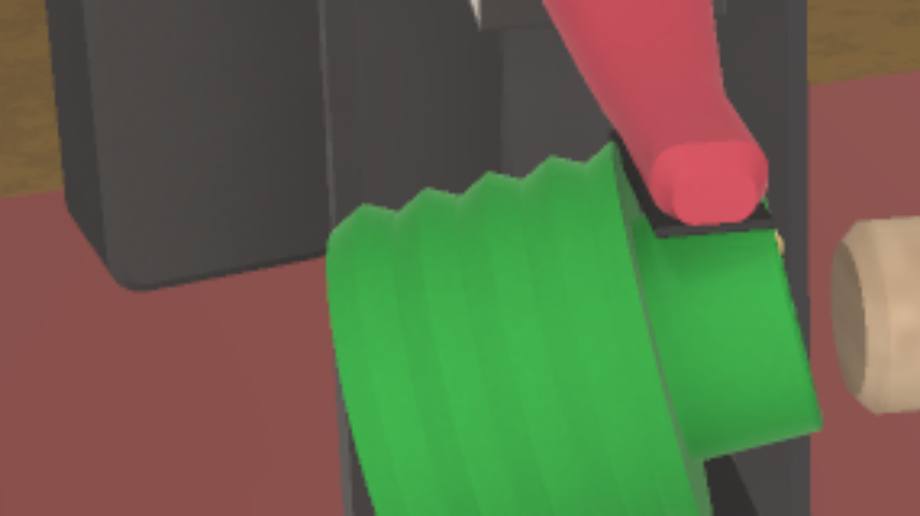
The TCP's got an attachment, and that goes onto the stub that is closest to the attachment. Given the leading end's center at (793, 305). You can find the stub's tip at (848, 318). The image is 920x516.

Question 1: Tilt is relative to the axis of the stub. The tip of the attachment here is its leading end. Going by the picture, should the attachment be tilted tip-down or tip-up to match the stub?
tip-down

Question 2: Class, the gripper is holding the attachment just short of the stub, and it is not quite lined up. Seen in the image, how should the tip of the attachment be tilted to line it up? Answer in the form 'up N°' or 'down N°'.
down 9.4°

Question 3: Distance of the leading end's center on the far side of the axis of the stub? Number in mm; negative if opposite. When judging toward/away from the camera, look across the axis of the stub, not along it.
2.9

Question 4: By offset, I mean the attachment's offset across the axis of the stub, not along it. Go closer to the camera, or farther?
Closer.

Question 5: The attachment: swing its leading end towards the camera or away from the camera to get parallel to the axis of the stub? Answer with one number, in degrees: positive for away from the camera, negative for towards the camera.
11.8

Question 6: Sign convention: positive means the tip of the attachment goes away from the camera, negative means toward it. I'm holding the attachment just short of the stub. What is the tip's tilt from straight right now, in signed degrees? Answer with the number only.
-11.8
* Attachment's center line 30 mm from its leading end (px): (408, 403)
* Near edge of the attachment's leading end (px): (793, 309)
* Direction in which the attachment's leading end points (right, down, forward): [0.97, -0.25, -0.02]
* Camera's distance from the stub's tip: 20.0 cm
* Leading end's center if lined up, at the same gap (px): (802, 322)
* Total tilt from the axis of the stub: 15.0°
